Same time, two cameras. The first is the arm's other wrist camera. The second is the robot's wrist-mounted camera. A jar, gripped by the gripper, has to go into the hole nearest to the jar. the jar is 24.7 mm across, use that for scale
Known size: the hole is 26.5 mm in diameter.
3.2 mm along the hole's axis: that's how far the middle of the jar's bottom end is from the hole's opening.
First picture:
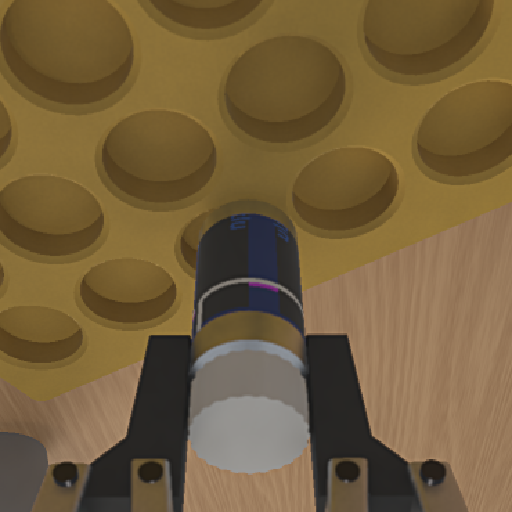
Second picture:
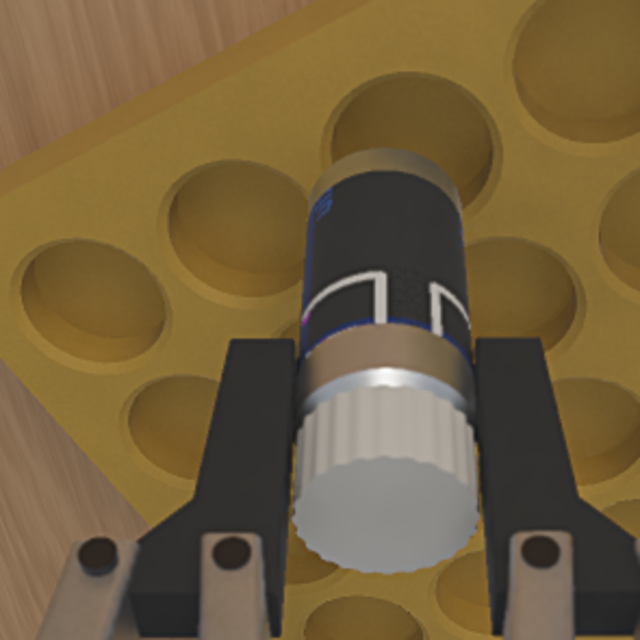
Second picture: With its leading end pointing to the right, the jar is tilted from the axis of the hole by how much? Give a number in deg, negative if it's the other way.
-5
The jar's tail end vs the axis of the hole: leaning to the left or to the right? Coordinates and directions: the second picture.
Right
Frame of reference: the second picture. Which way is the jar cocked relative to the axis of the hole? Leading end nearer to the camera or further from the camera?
Nearer
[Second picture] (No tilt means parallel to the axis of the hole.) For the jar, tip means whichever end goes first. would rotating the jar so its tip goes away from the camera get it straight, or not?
yes
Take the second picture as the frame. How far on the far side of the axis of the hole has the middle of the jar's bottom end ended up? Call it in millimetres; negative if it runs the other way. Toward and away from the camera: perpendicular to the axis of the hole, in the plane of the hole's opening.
7.3
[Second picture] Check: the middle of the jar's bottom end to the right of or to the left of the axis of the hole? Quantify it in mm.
Left, 3.3 mm
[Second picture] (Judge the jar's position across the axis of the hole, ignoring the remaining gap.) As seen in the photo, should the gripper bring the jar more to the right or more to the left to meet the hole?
It should bring it more to the right.
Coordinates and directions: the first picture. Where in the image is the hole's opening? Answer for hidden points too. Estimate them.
x=231, y=248
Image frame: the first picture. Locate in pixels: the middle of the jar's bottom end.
x=247, y=236
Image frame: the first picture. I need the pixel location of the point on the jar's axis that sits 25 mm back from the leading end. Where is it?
x=248, y=301
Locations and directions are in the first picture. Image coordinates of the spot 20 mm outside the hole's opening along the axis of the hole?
x=236, y=306
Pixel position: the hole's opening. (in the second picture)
x=411, y=158
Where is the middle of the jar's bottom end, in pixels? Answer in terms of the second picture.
x=384, y=204
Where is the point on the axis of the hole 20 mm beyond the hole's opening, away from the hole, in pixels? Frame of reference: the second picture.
x=403, y=220
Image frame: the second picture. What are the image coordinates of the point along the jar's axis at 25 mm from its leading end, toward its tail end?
x=384, y=306
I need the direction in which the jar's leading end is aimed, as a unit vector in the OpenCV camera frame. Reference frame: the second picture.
[0.00, -0.70, 0.71]
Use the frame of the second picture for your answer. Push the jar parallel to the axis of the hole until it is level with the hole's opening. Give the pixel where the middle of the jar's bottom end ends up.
x=385, y=195
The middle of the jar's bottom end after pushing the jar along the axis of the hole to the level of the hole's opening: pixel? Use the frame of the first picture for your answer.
x=246, y=228
